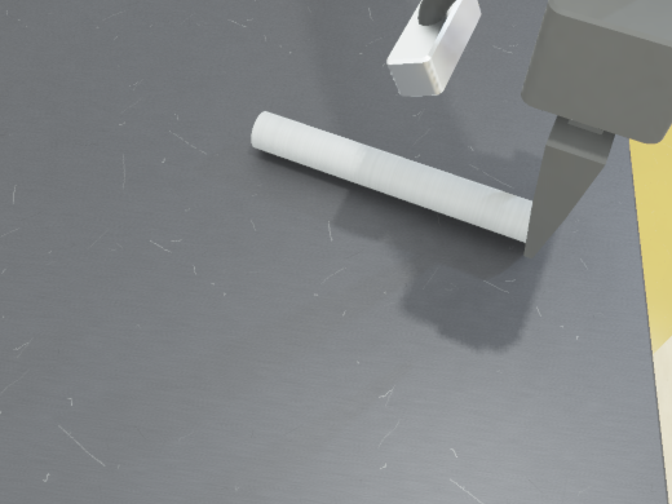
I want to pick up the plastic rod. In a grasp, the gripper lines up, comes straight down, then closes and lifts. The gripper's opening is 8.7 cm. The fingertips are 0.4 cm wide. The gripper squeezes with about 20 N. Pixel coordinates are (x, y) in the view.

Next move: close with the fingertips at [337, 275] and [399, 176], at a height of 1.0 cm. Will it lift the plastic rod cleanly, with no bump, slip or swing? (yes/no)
no
